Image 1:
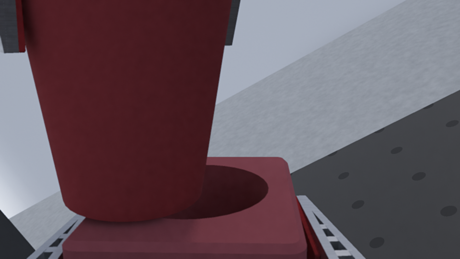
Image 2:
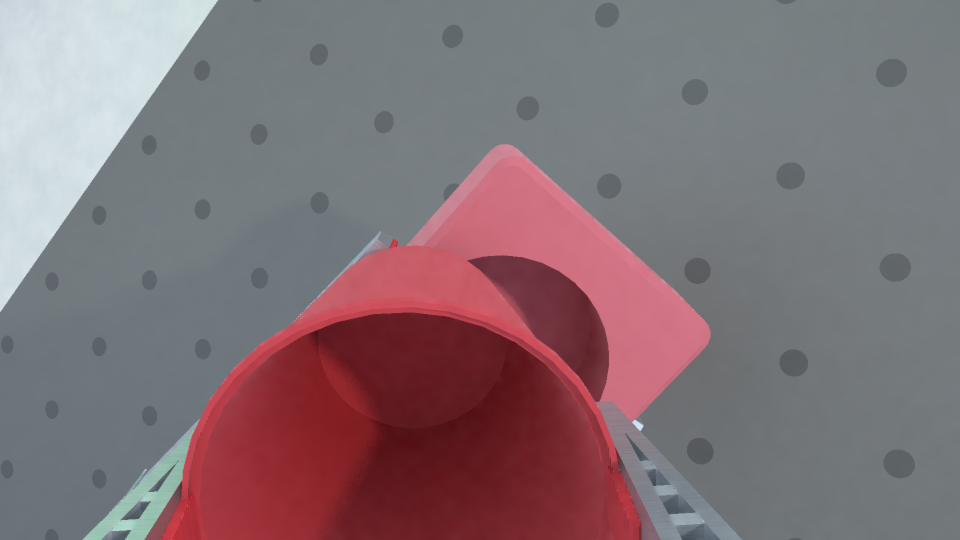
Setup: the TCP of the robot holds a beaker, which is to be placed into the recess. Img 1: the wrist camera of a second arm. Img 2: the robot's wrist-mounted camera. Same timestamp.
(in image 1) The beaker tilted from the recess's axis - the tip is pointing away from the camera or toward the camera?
Away

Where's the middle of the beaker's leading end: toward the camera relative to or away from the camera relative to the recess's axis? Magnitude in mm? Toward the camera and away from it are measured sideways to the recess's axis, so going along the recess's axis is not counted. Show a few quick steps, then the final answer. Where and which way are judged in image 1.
Image 1: tip at (134, 190), recess at (195, 187)
Image 2: tip at (413, 340), recess at (499, 363)
Let g be the gap along the axis, d the offset away from image 1's camera, and s the offset to the right in image 1
s ≈ -21.8 mm
In image 1 it looks 0.1 mm out along the axis: 0.93 g + 0.36 d + 0.03 s = 0.1
In image 2 it looks -8.9 mm out along the axis: 0.33 g - 0.74 d + 0.58 s = -8.9
Solving: g = 2.4 mm, d = -4.0 mm
=> Toward, 4.0 mm

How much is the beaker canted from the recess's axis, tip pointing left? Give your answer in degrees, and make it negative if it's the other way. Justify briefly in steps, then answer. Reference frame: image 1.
Tip at (134, 190)
50 mm back along its center line: (130, 47)
If it were straight, that would be at (124, 47)
The difference has a component of 6.3 px right
At about 3.12 px/mm, that's 6.3 / 3.12 = 2.0 mm
Its back end leans asin(2.0 / 50) = 2° that way, so its tip points left
=> 2
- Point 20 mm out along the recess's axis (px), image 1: (193, 135)
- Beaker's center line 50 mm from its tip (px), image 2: (408, 434)
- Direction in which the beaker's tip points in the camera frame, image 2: [-0.05, -0.28, 0.96]
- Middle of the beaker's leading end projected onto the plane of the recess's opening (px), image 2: (413, 337)
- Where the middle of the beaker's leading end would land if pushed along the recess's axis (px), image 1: (135, 196)
